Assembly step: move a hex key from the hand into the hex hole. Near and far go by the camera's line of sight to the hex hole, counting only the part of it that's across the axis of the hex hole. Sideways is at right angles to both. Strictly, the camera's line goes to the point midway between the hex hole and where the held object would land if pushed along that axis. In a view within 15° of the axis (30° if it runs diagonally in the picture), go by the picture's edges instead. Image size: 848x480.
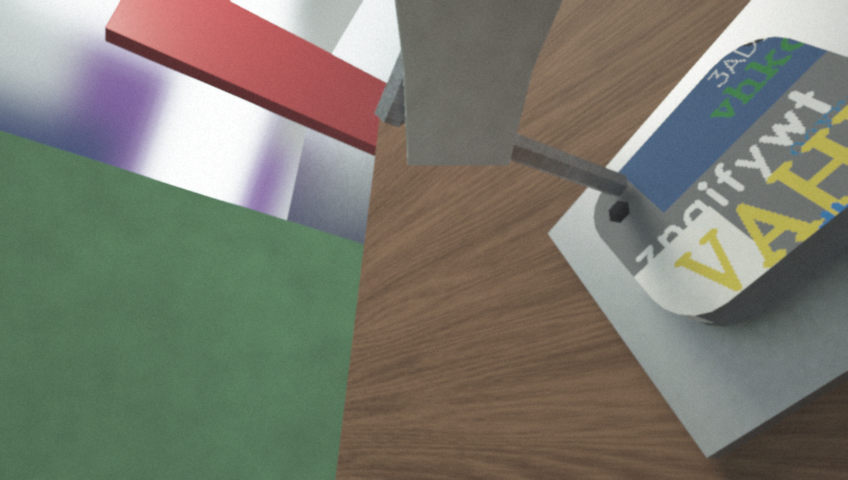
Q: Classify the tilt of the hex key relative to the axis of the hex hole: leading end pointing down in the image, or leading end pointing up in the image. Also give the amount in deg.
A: Up, 6 degrees
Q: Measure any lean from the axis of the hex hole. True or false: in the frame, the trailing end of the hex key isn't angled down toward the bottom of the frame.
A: False
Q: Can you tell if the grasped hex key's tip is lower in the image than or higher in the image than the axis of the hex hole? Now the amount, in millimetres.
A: Higher, 6.5 mm
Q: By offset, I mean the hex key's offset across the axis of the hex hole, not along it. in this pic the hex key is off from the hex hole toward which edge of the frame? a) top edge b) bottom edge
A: a
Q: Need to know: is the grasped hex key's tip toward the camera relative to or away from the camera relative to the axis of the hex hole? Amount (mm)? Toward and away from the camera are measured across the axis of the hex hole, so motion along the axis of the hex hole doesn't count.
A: Away, 3.7 mm
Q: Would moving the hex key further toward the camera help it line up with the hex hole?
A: Yes
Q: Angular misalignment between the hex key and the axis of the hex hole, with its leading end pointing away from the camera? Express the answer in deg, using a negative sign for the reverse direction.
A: -1
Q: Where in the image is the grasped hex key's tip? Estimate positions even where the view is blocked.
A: [619, 185]
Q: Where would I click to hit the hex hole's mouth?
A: [618, 211]
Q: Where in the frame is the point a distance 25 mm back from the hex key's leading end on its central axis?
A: [556, 162]
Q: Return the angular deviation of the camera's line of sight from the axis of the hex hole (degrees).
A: 41 degrees
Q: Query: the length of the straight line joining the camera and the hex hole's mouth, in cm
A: 14.2 cm
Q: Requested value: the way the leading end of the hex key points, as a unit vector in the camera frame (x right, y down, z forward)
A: [0.88, 0.20, 0.43]
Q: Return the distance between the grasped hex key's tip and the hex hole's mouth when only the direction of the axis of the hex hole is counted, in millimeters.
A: 2.0 mm
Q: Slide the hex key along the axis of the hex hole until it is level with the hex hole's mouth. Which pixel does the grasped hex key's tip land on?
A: [623, 188]
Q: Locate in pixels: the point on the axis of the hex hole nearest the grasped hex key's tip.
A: [614, 209]
